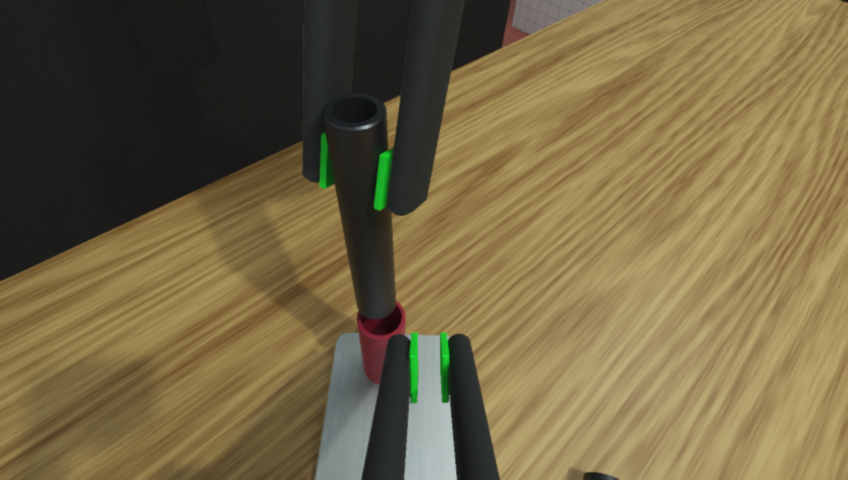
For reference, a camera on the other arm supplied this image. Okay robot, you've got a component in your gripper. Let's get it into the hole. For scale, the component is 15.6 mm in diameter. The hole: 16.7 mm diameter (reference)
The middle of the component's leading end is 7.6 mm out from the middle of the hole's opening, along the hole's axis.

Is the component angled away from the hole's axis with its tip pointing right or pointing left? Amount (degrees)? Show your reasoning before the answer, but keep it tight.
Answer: Tip at (376, 301)
50 mm back along its center line: (366, 213)
If it were straight, that would be at (370, 215)
The difference has a component of 4.3 px left
At about 3.31 px/mm, that's 4.3 / 3.31 = 1.3 mm
Its top leans asin(1.3 / 50) = 1° that way, so its tip points right
Final answer: Right, 1°
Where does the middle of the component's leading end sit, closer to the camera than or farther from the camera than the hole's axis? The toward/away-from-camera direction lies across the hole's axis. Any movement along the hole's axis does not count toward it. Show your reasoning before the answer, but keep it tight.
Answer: Tip at (376, 301), hole at (381, 316)
Gap along the axis ≈ 7.6 mm
Pushed straight in, it lands at (377, 311)
Its miss has a component of 5.4 px farther from the camera
Scale that way ≈ 2.16 px/mm
Offset = 5.4 / 2.16 = 2.5 mm
Final answer: Farther
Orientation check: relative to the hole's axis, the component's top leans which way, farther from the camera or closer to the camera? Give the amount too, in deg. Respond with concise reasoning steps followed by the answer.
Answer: If it were straight, the component would be seen about 32° from end-on
It's seen about 33° from end-on
Its top leans 33 - 32 = 1° farther from the camera, so its tip points closer to the camera
Final answer: Farther, 1°
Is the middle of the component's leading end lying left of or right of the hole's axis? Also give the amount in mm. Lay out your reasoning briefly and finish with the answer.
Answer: Tip at (376, 301), hole at (381, 316)
Gap along the axis ≈ 7.6 mm
Pushed straight in, it lands at (377, 311)
Its miss has a component of 3.8 px left
Scale that way ≈ 2.48 px/mm
Offset = 3.8 / 2.48 = 1.5 mm
Final answer: Left, 1.5 mm
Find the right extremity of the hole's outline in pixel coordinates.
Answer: (401, 315)
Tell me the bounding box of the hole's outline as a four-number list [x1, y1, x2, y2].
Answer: [360, 299, 401, 335]
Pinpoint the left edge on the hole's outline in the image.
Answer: (360, 318)
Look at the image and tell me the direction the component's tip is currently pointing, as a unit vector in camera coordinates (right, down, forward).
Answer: [-0.02, 0.65, 0.76]
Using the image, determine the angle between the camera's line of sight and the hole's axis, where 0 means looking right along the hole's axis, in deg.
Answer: 30°
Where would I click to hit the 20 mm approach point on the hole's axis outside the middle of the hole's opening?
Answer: (379, 289)
